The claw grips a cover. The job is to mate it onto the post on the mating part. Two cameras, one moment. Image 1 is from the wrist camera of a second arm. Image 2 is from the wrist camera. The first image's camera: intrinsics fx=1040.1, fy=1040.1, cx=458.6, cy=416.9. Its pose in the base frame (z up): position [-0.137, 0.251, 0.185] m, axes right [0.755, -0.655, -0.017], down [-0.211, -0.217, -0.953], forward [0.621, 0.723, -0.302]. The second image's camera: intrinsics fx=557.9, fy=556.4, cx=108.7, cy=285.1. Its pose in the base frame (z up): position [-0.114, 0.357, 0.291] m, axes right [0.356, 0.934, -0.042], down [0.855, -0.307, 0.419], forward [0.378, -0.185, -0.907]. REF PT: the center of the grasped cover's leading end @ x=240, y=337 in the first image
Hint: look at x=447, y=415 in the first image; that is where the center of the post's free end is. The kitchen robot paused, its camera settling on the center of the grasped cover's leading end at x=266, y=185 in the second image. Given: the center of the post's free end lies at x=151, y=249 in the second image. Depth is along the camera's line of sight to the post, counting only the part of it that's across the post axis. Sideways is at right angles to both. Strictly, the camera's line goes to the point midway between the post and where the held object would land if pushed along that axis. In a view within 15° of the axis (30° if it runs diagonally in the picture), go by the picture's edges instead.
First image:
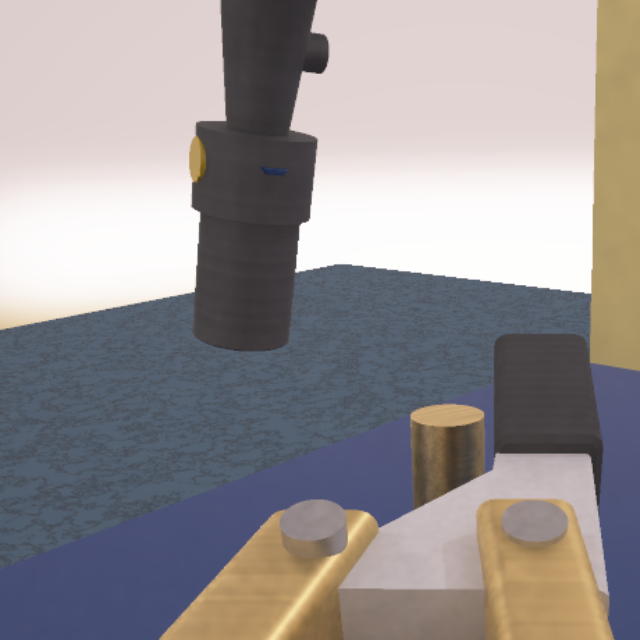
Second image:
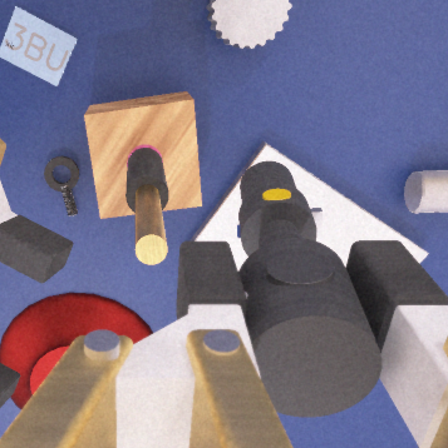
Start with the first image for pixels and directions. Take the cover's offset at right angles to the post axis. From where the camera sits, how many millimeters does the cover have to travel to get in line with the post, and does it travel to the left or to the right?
26 mm, to the right

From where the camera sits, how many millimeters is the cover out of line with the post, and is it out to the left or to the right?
26 mm, to the left

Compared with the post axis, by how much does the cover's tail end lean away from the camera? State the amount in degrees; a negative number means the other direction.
-4

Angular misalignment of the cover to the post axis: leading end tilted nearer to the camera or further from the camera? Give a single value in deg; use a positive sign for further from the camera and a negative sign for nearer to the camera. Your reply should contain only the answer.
4

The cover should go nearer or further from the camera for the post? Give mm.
Nearer, 23 mm.

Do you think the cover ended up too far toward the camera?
No
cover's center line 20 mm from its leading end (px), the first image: x=252, y=190
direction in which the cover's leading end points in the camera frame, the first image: [-0.15, 0.93, 0.34]
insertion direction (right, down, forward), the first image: [0.02, 0.95, 0.30]
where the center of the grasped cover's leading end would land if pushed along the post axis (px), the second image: x=261, y=179
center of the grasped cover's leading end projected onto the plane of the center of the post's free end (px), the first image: x=244, y=376

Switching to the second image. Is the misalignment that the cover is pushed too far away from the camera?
No

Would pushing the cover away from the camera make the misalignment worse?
No
